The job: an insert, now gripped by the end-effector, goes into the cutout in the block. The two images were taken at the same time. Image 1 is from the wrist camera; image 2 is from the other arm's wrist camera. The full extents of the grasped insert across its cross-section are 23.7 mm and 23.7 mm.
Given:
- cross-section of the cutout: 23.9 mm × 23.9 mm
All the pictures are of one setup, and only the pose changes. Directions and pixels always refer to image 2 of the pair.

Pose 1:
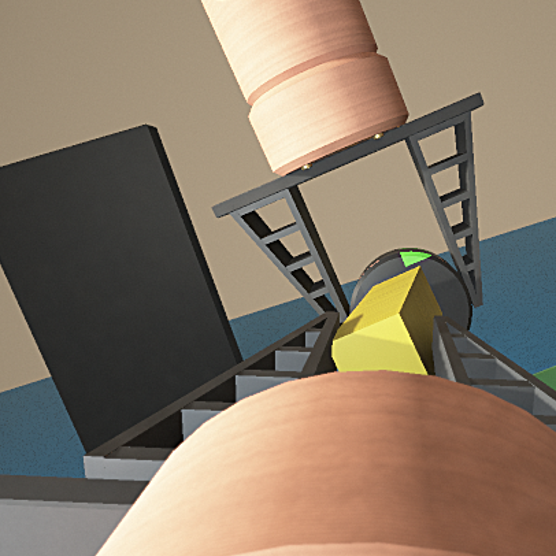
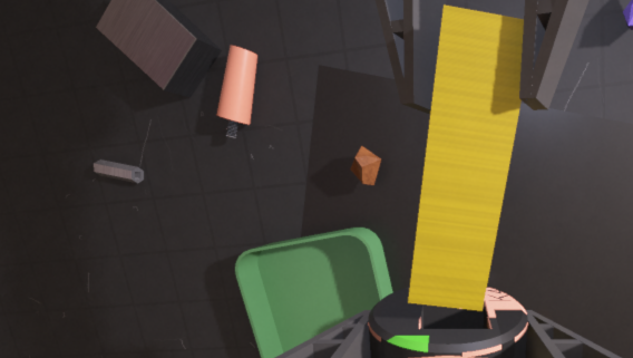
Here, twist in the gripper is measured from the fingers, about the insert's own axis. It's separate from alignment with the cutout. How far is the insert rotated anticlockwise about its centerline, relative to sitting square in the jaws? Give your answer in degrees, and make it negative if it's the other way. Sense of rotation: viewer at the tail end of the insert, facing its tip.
+27
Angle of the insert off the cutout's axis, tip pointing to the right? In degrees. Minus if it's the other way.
-8
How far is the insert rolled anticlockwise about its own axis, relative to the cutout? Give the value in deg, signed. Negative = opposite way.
+3
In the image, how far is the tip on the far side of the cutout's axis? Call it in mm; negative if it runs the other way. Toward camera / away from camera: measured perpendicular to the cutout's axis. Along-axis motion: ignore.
-4.1
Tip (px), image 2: (444, 292)
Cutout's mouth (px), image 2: (454, 313)
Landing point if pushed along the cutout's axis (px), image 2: (444, 318)

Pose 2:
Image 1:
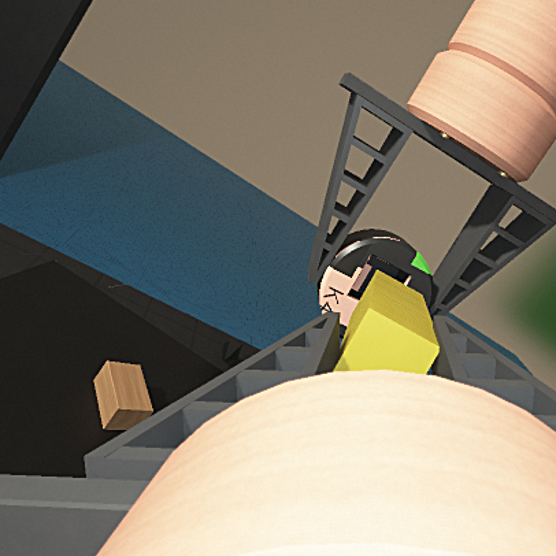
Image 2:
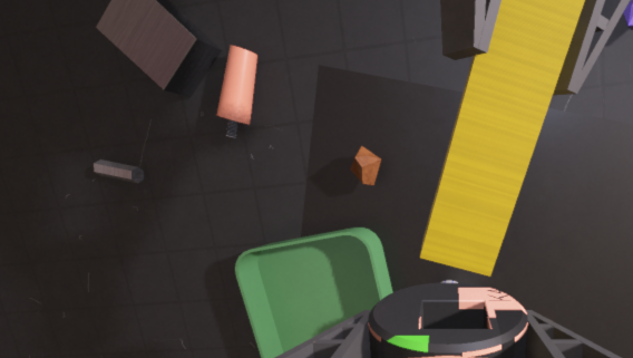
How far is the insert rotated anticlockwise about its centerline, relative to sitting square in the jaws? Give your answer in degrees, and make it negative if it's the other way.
-27
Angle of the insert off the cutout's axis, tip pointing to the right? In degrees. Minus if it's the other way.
-16
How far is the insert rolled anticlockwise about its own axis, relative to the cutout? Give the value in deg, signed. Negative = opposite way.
+1
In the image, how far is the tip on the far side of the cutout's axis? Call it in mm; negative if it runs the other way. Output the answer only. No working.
+1.9
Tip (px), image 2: (454, 255)
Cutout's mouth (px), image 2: (454, 313)
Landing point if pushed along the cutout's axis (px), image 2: (454, 310)

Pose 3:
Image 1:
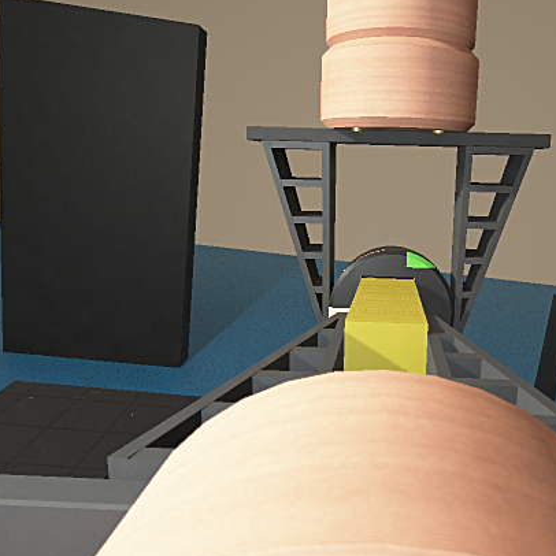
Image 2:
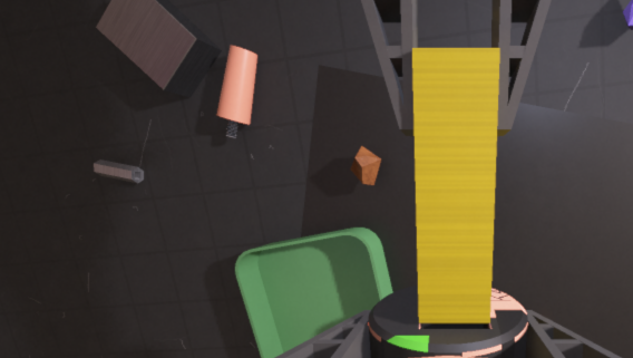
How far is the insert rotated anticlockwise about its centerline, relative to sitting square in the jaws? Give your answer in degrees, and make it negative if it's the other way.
0
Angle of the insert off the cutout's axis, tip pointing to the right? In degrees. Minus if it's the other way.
0
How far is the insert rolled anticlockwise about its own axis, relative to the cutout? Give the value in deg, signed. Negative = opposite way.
0
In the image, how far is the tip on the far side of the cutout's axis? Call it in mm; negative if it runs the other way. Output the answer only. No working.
0.0
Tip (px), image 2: (454, 308)
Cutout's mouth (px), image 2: (454, 313)
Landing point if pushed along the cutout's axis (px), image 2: (454, 313)
